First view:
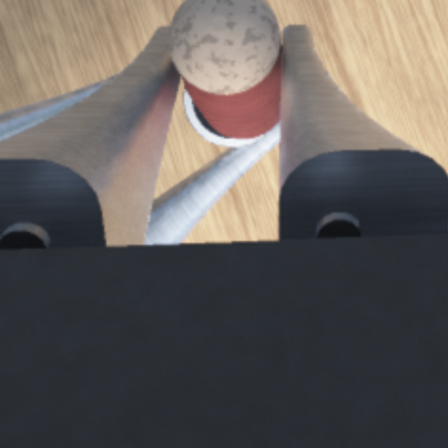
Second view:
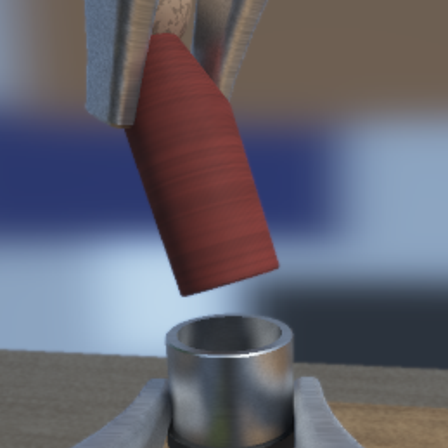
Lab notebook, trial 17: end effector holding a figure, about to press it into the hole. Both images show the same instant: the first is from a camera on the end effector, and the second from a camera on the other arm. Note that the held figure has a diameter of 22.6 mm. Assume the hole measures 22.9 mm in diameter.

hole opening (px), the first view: (233, 98)
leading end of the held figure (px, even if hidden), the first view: (244, 96)
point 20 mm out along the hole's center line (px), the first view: (226, 113)
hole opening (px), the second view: (229, 332)
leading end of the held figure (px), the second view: (231, 282)
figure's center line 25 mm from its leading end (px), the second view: (194, 168)
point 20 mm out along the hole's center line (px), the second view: (225, 241)
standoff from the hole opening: 10.0 mm
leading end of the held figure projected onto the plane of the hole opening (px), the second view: (232, 325)
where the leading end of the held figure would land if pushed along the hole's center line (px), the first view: (247, 90)
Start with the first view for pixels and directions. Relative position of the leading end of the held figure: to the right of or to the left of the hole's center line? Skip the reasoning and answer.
right
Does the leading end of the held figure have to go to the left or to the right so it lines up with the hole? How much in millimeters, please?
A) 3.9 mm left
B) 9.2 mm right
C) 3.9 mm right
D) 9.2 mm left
A
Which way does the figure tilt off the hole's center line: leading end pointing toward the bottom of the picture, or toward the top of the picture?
down
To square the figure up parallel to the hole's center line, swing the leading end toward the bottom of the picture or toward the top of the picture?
up
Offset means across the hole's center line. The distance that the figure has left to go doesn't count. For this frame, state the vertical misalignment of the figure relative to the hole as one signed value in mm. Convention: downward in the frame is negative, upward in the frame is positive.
+2.3 mm
